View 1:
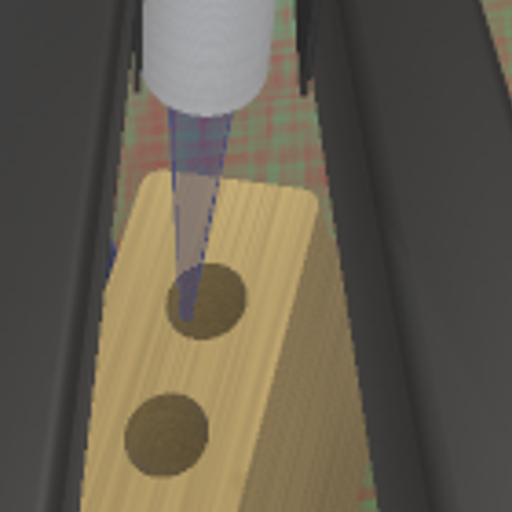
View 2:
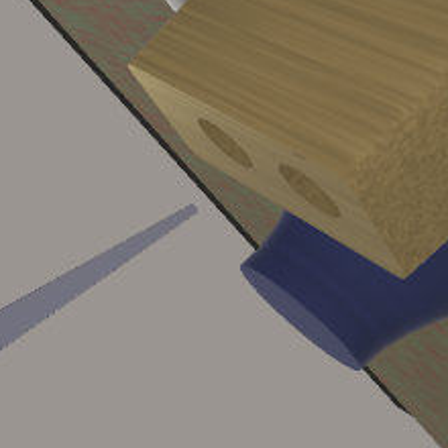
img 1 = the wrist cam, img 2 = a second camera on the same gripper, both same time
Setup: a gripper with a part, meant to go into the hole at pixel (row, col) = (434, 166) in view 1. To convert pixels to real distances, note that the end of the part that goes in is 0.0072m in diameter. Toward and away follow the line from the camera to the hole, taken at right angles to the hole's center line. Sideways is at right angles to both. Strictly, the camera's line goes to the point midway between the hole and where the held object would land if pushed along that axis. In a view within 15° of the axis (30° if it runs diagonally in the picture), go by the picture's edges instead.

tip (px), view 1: [186, 316]
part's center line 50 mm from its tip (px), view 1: [203, 66]
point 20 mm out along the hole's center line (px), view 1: [119, 359]
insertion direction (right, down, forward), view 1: [0.26, 0.64, 0.73]
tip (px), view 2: [194, 208]
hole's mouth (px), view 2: [309, 191]
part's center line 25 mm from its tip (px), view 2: [37, 306]
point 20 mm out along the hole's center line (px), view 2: [190, 305]
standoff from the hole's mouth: 9.8 mm
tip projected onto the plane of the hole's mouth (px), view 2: [249, 152]
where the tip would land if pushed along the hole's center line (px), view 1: [205, 353]
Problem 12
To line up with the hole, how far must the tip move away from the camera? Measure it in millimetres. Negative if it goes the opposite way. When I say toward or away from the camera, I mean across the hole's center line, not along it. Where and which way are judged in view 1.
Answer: -6.3
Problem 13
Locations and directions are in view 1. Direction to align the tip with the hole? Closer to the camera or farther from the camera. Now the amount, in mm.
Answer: closer, 6.3 mm
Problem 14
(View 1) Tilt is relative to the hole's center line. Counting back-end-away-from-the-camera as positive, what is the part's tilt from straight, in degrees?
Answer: -8 degrees
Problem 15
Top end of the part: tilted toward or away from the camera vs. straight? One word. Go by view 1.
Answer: toward
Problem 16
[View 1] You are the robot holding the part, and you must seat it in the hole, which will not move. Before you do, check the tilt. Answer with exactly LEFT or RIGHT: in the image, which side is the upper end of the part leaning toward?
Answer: RIGHT
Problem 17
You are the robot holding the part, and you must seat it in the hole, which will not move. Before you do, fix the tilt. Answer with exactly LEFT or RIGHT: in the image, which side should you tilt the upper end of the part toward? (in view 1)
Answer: LEFT
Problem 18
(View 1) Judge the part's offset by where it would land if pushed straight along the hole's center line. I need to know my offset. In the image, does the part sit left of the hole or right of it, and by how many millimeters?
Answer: Right of it, 8.8 mm
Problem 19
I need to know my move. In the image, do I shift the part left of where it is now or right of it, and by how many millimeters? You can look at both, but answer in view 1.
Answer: Left of it, 8.8 mm
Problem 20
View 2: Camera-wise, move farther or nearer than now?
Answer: Nearer
